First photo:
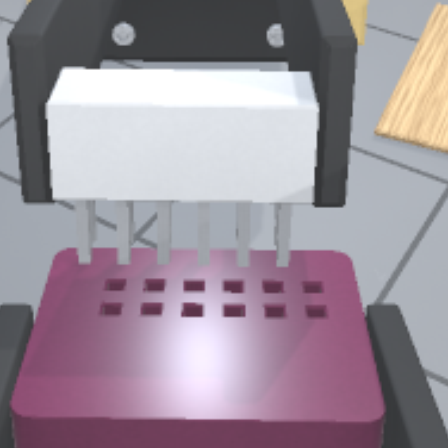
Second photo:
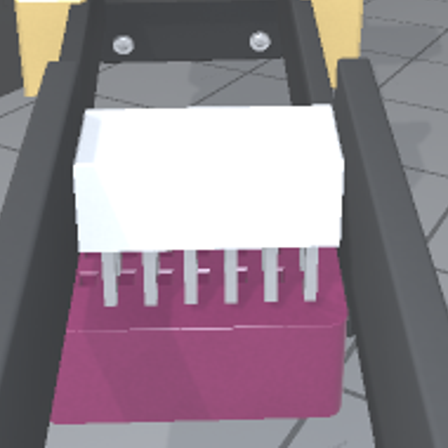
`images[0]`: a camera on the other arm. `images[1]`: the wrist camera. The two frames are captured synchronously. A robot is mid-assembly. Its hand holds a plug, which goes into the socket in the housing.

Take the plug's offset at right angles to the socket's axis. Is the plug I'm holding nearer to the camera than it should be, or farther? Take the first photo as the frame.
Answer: It's farther than it should be.
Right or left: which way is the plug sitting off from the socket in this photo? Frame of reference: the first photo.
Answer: left
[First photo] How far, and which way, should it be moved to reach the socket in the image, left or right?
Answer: 3.8 mm right
